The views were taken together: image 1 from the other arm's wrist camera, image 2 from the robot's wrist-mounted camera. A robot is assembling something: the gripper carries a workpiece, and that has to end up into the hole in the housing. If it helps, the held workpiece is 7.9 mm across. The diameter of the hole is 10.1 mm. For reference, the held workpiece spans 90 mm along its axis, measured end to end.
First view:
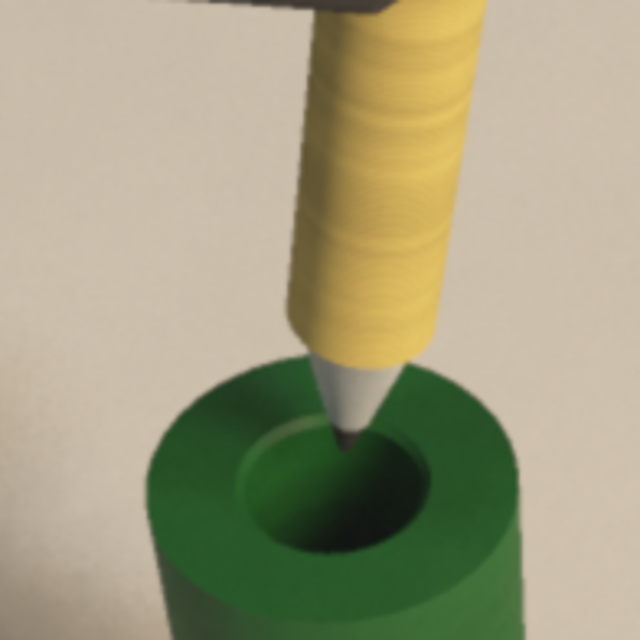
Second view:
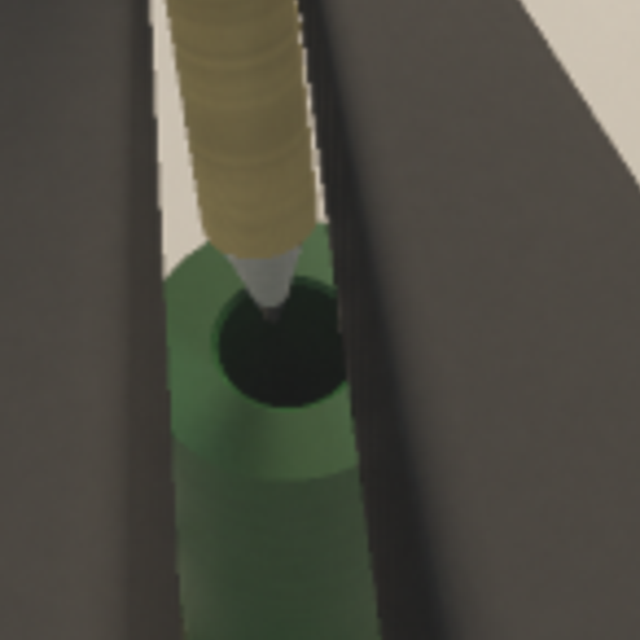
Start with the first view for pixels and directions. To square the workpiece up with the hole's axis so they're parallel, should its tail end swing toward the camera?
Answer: No
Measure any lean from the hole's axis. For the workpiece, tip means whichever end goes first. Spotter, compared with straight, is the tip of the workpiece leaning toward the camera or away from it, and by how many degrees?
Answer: Away from the camera, 2°
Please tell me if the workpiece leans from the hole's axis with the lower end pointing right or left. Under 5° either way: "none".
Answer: Left
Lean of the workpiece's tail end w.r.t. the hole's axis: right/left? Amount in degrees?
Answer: Right, 9°
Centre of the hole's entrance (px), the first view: (333, 482)
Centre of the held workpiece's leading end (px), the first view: (344, 446)
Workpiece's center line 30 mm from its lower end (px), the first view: (400, 4)
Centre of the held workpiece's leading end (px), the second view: (273, 318)
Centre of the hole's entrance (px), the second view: (287, 340)
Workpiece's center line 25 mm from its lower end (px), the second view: (236, 40)
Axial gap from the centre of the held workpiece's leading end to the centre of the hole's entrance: 2.2 mm
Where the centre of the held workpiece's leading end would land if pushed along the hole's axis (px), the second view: (274, 335)
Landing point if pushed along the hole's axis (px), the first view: (347, 474)
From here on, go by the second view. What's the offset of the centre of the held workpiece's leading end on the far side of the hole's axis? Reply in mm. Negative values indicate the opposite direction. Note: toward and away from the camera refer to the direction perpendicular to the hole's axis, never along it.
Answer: 0.5
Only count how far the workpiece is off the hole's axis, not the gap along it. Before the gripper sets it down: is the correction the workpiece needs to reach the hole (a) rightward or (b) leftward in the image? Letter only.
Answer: a
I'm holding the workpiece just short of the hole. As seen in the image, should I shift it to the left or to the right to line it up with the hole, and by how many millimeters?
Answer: To the right, 0.9 mm
